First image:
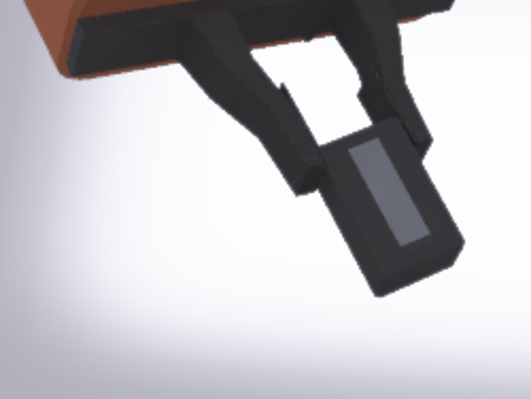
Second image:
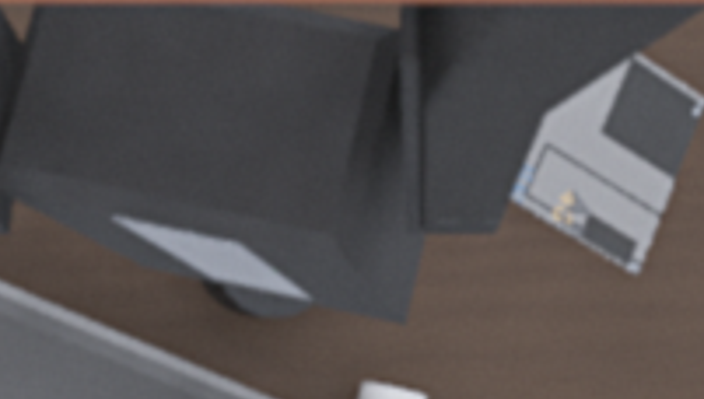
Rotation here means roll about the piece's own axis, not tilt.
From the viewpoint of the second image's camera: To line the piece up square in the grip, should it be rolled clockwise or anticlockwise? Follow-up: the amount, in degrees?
Anticlockwise, 13 deg
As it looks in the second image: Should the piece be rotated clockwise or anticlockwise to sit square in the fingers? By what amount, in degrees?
Anticlockwise, 13 deg
